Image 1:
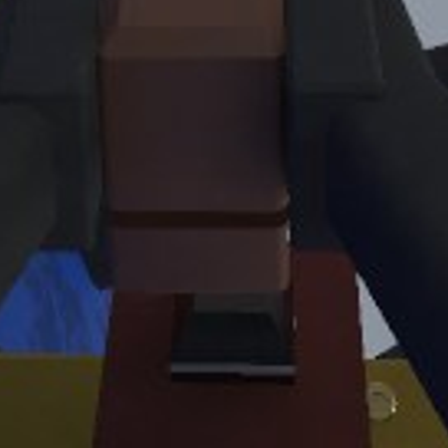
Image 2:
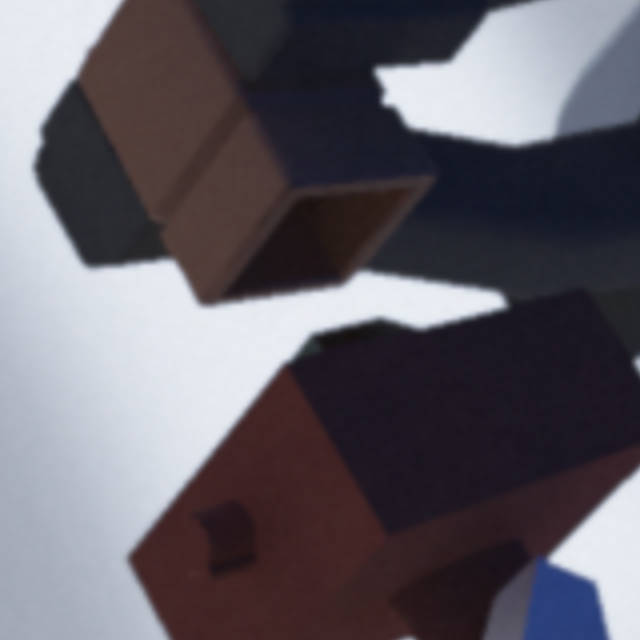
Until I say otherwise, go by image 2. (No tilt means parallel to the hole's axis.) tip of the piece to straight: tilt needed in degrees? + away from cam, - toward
+2°
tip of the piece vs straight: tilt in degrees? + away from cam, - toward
-2°
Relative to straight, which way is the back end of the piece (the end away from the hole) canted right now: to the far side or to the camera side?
Far side
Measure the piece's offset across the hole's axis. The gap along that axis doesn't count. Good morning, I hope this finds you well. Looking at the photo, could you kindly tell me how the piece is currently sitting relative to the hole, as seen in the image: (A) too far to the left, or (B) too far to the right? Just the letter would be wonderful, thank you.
A
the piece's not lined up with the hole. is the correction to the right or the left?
to the right
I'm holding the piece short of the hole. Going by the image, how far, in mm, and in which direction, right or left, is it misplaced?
4 mm, left
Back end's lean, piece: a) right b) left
a
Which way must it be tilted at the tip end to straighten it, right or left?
right
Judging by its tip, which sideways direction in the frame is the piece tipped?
Left
